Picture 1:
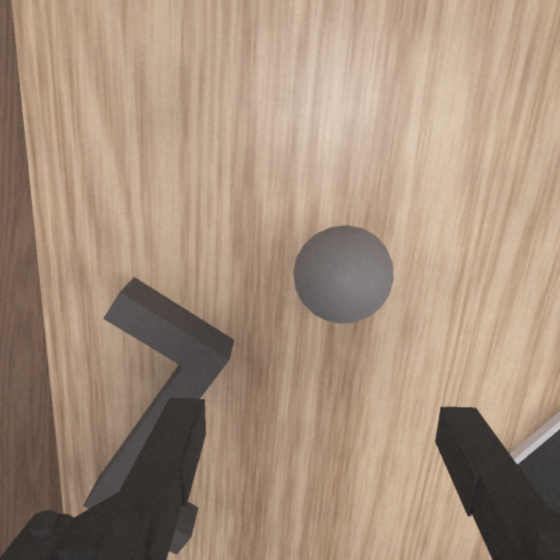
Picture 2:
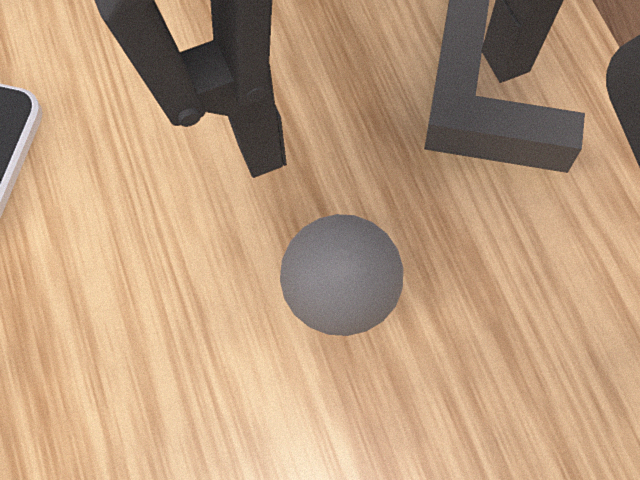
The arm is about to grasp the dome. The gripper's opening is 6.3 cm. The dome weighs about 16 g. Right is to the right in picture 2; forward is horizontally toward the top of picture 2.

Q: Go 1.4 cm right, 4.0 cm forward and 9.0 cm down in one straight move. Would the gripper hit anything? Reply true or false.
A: true
